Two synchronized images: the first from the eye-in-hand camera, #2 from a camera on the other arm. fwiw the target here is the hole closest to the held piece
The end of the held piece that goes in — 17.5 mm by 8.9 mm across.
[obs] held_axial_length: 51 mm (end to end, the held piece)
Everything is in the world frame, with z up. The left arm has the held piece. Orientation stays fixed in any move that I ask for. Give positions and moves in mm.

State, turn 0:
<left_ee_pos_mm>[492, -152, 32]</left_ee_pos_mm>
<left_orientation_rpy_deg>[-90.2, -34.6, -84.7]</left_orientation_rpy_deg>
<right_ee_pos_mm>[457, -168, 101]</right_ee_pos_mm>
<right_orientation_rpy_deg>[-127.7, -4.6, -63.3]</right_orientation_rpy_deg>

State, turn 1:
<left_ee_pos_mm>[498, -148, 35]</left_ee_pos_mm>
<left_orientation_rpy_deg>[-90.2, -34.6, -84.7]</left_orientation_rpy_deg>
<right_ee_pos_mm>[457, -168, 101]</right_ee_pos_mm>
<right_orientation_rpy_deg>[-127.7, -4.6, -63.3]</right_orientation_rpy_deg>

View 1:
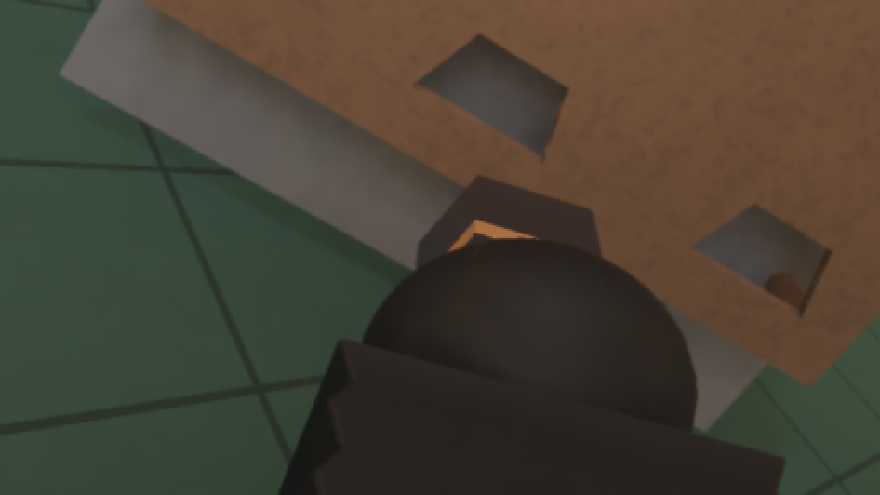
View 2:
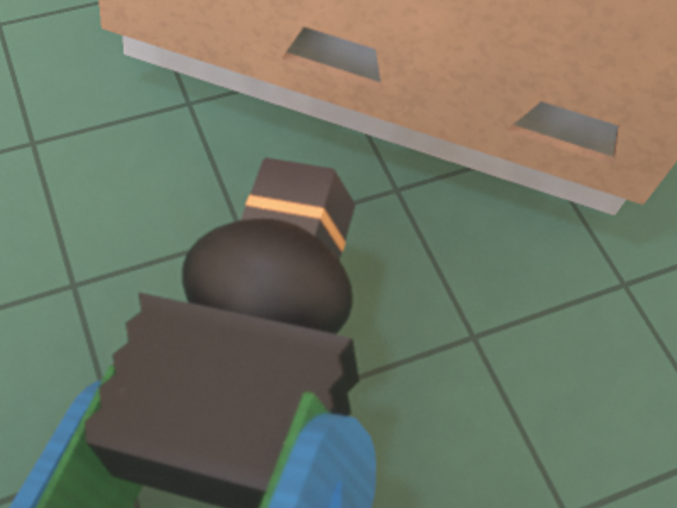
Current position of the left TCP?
[498, -148, 35]
